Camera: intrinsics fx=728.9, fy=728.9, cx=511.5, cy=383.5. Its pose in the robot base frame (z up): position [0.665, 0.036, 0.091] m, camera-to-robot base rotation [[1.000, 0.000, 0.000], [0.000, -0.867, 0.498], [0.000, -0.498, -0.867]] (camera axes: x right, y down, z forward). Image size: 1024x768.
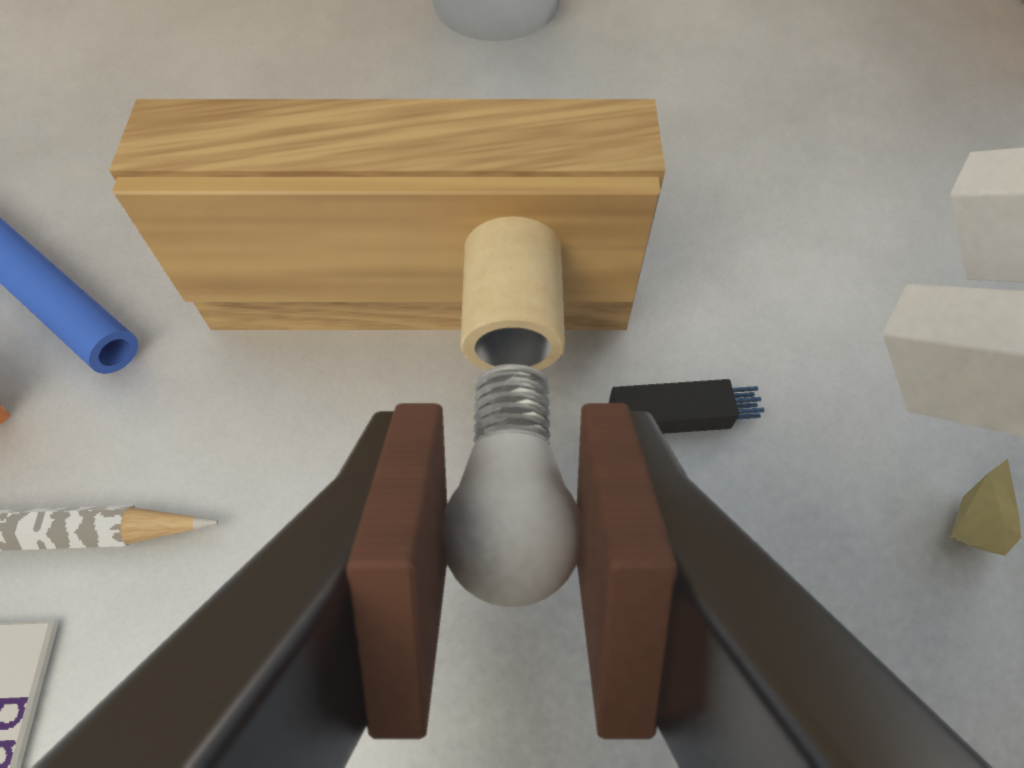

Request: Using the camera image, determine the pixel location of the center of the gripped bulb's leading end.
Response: [511, 381]

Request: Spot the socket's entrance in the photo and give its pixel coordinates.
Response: [512, 348]

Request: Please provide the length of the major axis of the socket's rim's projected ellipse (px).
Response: 76 px

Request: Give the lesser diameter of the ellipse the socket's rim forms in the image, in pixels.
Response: 41 px

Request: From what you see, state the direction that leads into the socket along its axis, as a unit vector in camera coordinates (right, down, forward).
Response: [0.00, -0.87, 0.50]

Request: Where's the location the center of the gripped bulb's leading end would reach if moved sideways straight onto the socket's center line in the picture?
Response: [512, 392]

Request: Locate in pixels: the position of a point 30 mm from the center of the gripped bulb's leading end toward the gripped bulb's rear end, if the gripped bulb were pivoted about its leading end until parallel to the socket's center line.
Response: [511, 568]

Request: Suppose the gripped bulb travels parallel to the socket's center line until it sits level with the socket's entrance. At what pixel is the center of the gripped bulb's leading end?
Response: [511, 337]

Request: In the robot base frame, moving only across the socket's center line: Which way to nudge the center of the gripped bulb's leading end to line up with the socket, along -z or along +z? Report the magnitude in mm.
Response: -z, 4 mm

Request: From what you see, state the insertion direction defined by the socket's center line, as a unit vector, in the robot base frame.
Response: [0.00, 1.00, 0.00]

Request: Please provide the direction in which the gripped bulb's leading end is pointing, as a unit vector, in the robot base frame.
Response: [0.00, 1.00, 0.00]

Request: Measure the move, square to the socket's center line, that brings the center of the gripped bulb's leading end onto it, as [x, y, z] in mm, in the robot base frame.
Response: [0.1, 0.0, -3.5]

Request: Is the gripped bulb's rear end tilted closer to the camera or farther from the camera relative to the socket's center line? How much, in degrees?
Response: 0.0°

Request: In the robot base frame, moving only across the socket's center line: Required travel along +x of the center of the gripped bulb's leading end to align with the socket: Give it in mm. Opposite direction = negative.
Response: 0

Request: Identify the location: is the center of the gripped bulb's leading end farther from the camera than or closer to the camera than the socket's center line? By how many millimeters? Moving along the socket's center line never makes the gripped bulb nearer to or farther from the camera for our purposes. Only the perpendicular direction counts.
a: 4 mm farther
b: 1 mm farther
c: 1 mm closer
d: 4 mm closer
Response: d

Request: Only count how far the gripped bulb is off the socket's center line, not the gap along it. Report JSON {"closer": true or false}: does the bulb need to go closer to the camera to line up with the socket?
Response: {"closer": false}
